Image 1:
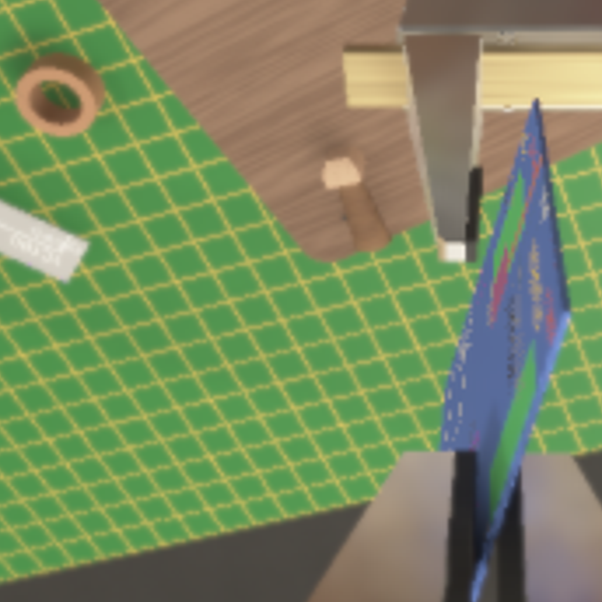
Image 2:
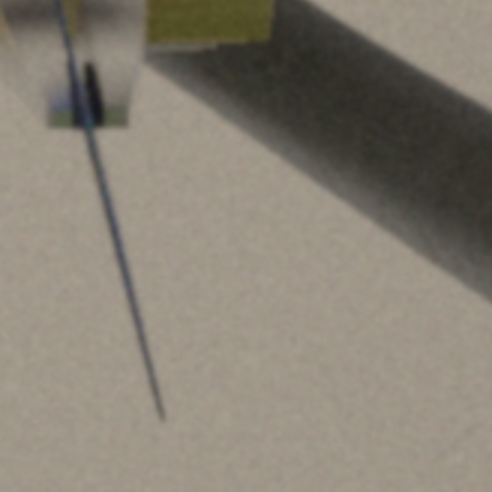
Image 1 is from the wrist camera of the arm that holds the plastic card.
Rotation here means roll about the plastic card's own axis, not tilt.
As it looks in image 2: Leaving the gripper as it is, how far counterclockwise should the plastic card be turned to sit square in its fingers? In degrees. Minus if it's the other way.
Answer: -15
